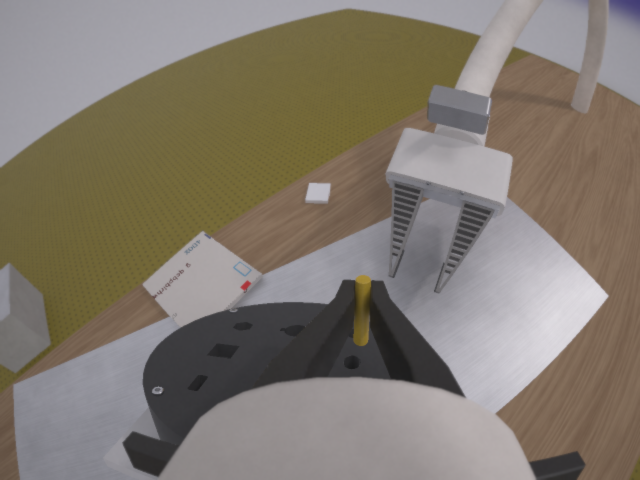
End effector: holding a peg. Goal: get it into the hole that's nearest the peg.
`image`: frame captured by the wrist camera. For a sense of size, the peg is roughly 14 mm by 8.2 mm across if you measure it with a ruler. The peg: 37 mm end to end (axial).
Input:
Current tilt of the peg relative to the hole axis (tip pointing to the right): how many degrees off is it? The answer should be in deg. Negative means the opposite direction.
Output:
0
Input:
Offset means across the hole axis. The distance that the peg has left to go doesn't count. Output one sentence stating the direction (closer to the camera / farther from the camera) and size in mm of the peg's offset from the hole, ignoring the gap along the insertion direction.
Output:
The peg is 5.5 mm closer to the camera.
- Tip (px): (360, 340)
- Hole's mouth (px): (352, 361)
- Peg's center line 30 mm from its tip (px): (362, 290)
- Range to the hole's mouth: 20.1 cm
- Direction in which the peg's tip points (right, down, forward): [0.01, 0.98, 0.20]
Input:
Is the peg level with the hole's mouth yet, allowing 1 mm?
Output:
No
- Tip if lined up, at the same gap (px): (352, 335)
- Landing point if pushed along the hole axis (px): (359, 366)
